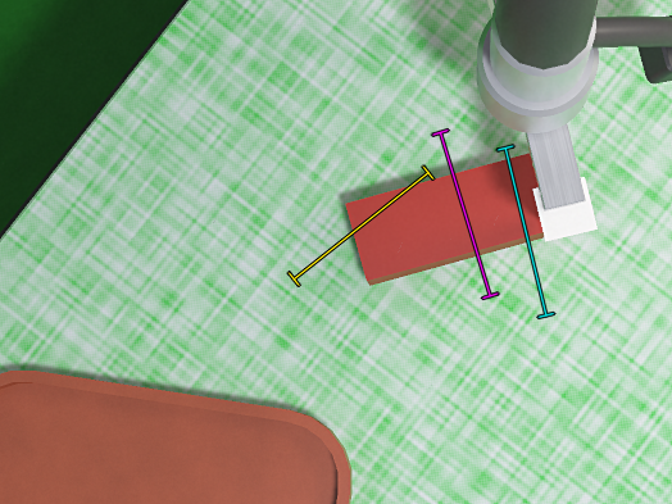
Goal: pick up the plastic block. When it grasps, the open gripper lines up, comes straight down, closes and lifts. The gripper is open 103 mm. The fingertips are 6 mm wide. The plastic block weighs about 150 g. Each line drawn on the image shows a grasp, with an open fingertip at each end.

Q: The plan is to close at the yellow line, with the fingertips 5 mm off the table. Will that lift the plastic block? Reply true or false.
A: false
